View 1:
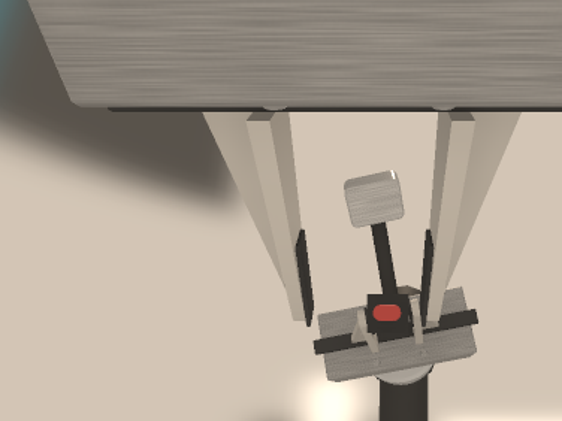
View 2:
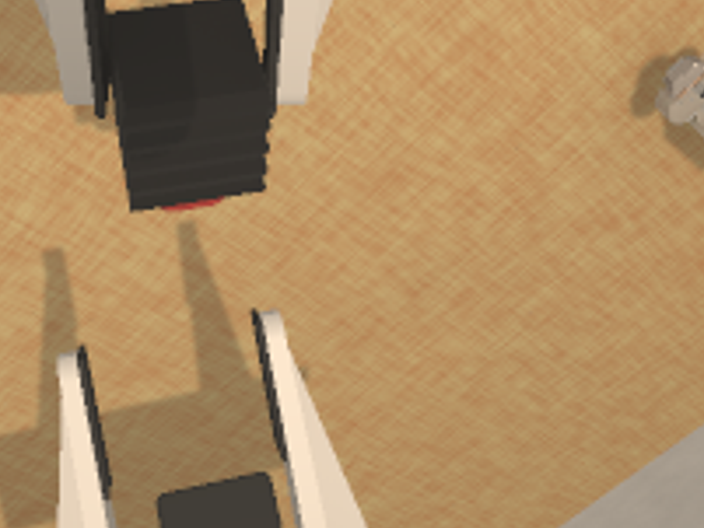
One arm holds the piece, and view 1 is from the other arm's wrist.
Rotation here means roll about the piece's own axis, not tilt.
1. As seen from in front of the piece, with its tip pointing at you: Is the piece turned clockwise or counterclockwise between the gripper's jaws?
Clockwise
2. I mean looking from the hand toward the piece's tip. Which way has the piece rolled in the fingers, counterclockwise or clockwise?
Counterclockwise
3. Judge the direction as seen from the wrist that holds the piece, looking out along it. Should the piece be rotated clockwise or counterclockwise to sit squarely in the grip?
Clockwise
